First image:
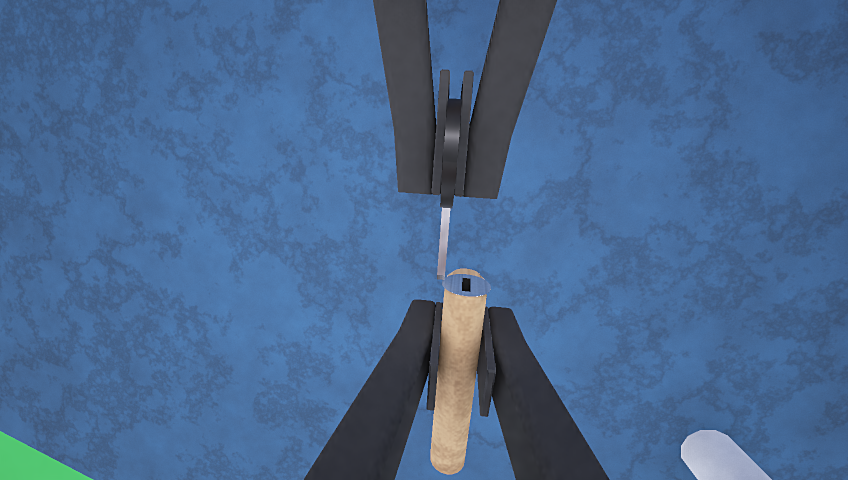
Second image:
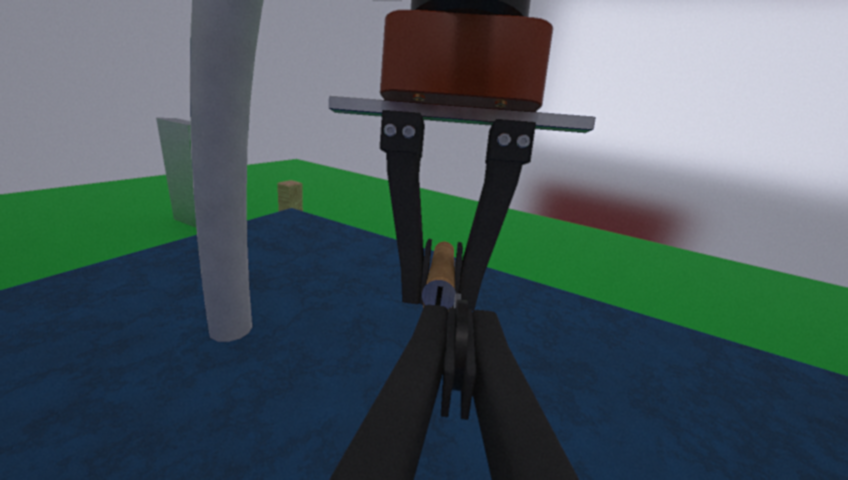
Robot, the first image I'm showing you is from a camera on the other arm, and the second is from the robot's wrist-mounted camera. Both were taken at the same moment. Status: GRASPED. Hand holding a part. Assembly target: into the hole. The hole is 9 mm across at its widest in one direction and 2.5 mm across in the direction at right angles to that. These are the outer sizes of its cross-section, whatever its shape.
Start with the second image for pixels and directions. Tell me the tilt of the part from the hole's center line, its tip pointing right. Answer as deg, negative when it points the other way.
0
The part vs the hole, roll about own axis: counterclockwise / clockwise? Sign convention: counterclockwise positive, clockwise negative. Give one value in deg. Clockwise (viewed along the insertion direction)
3
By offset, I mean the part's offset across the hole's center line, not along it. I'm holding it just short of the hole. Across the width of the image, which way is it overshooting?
To the right.
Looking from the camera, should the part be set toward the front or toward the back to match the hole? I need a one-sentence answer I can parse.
It should be set toward the front.
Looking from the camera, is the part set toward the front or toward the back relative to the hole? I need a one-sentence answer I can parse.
It is set toward the back.
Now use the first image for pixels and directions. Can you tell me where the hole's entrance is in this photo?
(466, 284)
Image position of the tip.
(440, 277)
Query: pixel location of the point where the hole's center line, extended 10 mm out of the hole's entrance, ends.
(469, 253)
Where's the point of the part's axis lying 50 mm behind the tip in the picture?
(454, 98)
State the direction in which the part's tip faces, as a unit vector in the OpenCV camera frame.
[-0.05, 0.93, 0.35]
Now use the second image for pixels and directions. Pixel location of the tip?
(457, 300)
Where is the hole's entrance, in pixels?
(439, 296)
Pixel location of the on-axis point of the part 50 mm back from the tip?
(459, 368)
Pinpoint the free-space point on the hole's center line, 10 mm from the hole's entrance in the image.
(438, 305)
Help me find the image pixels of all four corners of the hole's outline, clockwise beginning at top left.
(437, 285), (443, 286), (440, 306), (434, 305)
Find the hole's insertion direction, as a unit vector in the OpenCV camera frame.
[0.09, -0.23, 0.97]
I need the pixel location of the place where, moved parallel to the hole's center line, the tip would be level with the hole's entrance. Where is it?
(456, 299)
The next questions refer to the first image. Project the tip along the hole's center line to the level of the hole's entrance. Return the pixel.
(440, 281)
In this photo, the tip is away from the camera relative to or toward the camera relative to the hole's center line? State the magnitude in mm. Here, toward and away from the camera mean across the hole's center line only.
Away, 0.5 mm
